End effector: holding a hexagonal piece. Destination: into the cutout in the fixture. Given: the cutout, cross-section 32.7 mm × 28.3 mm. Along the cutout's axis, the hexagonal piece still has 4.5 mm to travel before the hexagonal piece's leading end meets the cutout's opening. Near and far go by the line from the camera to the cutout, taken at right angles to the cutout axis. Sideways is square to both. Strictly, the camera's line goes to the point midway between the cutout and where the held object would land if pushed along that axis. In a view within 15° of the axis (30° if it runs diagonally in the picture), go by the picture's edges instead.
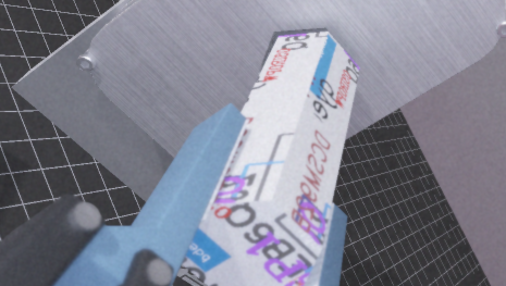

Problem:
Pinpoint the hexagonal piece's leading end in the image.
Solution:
(311, 72)
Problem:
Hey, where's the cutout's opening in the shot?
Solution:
(307, 69)
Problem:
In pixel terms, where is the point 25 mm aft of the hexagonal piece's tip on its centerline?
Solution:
(297, 111)
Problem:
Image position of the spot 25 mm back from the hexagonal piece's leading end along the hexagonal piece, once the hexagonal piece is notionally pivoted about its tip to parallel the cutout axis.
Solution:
(298, 114)
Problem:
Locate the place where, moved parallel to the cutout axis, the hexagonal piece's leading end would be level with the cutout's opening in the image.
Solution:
(313, 65)
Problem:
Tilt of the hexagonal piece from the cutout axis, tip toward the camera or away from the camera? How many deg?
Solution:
2° away
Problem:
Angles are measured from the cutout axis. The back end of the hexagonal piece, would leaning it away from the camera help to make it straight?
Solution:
Yes
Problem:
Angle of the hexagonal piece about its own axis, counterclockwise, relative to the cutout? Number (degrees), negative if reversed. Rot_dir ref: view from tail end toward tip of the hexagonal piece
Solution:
1
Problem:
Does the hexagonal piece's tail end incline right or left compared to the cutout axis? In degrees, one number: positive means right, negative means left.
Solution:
-1
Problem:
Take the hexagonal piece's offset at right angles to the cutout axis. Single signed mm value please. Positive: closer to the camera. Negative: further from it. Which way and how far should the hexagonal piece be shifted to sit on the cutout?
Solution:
-2.0
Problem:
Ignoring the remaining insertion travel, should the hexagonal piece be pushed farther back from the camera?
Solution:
Yes.
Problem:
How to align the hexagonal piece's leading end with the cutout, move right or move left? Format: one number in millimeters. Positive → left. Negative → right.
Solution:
1.5
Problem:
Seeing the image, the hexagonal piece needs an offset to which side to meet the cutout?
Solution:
The left
